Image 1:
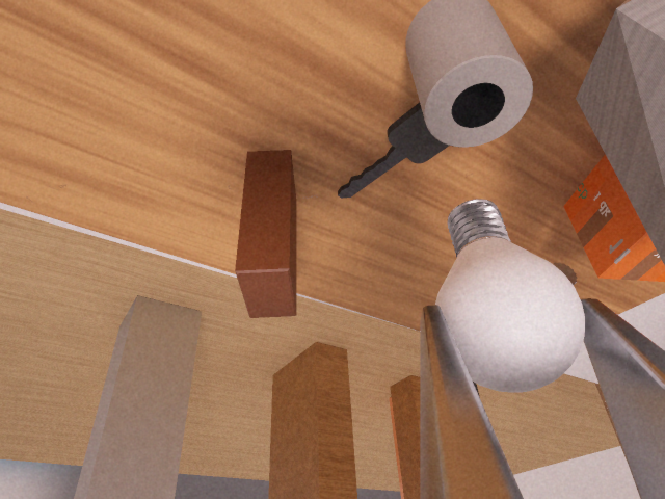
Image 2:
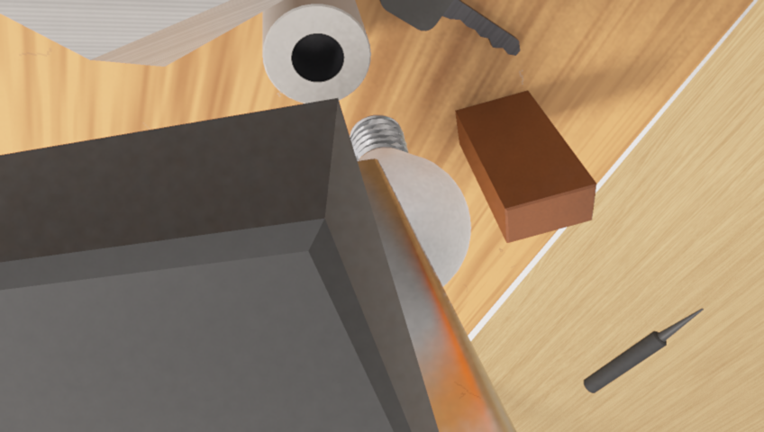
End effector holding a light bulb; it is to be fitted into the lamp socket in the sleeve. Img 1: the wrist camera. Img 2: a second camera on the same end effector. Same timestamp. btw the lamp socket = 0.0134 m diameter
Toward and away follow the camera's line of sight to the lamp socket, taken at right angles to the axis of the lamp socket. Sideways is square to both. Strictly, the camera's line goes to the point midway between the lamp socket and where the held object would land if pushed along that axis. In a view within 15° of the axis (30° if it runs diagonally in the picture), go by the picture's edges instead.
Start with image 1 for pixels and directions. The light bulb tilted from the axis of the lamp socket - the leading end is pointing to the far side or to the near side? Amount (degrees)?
2 degrees to the far side
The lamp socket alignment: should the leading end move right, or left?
Right
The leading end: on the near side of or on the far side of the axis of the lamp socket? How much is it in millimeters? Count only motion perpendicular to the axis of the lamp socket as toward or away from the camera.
5.0 mm to the far side
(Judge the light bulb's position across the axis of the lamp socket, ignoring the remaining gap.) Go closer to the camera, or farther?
Closer.
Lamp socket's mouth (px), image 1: (478, 106)
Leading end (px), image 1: (472, 215)
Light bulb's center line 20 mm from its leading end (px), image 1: (495, 286)
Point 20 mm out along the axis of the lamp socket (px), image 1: (499, 158)
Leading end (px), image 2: (375, 135)
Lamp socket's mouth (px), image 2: (318, 58)
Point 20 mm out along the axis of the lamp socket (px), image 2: (325, 100)
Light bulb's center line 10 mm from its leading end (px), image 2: (382, 165)
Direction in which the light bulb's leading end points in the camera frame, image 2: [-0.13, -0.70, 0.70]
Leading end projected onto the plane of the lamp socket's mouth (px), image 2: (357, 71)
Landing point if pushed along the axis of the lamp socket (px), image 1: (447, 135)
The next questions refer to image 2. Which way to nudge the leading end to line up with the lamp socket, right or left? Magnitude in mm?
9.2 mm left
